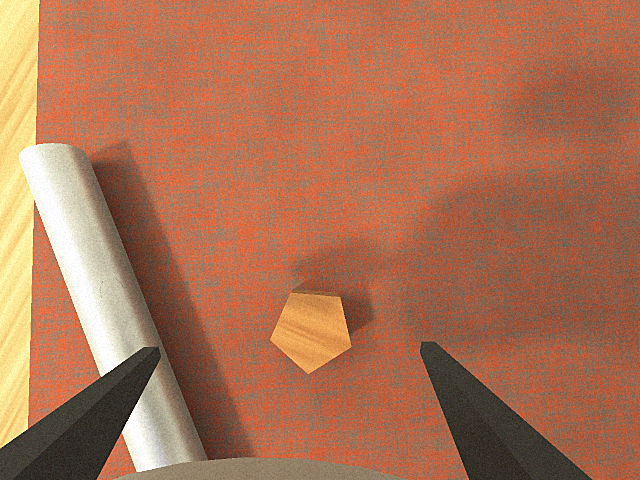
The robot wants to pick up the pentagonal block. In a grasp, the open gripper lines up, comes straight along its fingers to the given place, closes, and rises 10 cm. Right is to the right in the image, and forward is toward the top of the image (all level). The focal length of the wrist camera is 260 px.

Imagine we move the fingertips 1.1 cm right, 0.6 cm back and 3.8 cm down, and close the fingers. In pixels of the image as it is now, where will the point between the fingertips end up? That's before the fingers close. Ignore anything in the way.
(320, 334)

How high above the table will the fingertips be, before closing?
1.1 cm

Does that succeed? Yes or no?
Yes

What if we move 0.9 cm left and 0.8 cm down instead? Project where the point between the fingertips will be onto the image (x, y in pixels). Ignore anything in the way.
(269, 342)

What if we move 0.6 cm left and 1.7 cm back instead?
(272, 403)

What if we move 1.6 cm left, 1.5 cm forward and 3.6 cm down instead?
(264, 290)

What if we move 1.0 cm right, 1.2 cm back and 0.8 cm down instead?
(320, 374)

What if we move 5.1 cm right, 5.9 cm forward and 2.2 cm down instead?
(411, 194)
